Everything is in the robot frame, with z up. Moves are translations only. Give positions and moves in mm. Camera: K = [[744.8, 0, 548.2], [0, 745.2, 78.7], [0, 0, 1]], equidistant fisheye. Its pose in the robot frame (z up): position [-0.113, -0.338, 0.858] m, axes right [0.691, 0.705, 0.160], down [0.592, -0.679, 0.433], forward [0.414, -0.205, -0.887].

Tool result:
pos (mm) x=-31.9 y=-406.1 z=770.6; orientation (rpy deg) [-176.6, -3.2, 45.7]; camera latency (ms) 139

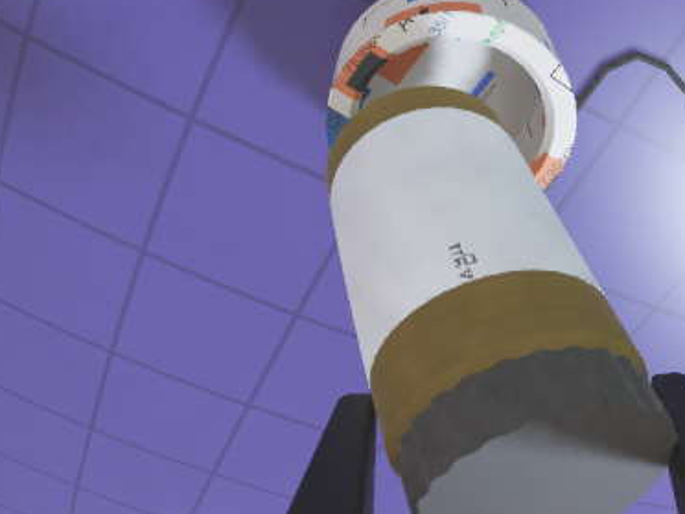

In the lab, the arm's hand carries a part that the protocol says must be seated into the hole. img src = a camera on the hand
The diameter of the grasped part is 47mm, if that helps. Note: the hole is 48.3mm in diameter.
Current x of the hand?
-31.9 mm

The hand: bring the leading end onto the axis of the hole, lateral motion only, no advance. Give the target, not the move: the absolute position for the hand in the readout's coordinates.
x=-30.2 y=-395.1 z=770.6
